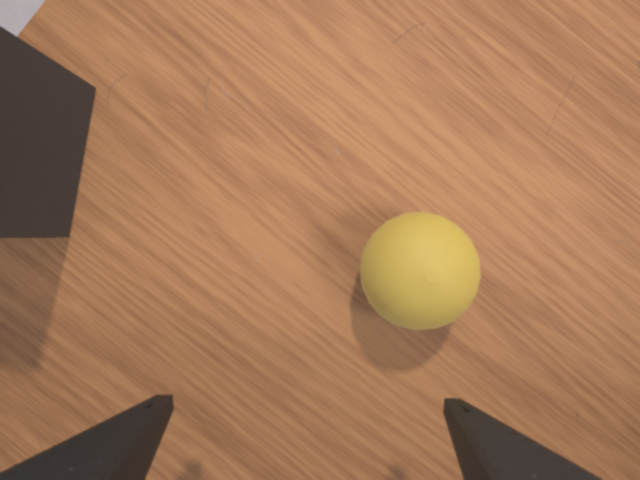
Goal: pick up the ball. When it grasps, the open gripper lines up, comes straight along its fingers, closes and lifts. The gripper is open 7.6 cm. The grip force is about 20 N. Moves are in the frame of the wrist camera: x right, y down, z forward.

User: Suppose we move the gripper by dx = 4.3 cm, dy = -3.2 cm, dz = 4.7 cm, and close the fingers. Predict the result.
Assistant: It's held firmly, and lifts cleanly.
